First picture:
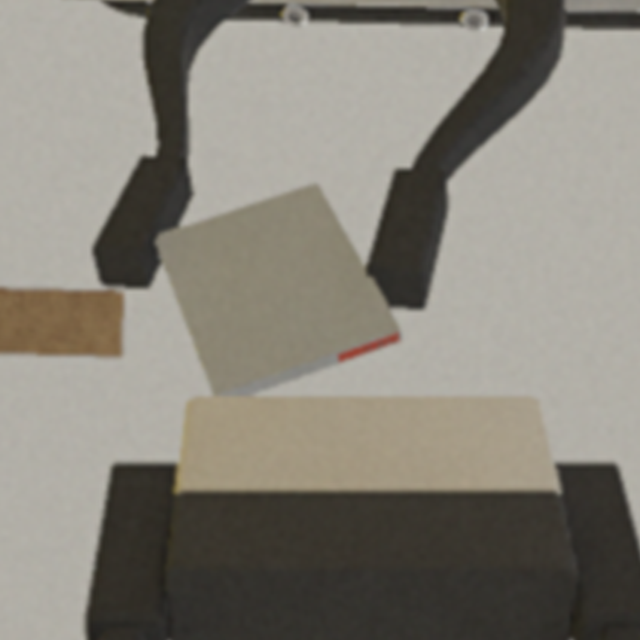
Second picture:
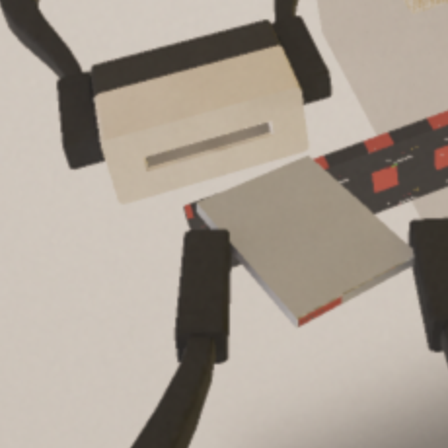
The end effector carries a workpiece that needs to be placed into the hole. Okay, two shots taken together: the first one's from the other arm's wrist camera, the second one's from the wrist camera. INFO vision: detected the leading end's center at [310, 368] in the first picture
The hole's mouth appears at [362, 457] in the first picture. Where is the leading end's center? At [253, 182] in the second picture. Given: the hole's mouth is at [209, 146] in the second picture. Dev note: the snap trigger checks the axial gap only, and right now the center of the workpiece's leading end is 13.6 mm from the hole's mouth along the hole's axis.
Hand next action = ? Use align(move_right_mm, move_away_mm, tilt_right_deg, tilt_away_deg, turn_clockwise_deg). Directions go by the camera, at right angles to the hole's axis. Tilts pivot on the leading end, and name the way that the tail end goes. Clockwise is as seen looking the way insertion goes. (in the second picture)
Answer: align(-5.9, 0.9, -19, 3, -9)
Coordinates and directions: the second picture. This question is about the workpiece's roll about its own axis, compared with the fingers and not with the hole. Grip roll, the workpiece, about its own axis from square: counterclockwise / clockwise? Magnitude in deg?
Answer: 1° clockwise
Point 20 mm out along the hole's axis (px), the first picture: [357, 343]
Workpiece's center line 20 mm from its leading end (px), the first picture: [262, 266]
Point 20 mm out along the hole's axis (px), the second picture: [231, 222]
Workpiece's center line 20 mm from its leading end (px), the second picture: [316, 245]
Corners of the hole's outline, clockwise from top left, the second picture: [146, 158], [269, 123], [271, 134], [148, 169]
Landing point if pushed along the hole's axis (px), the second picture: [237, 133]
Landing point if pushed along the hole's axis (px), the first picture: [310, 448]
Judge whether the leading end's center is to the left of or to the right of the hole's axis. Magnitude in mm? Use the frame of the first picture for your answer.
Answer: 5.8 mm left
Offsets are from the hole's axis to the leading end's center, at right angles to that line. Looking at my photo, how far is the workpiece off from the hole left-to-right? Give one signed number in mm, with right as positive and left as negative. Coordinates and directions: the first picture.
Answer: -5.8 mm
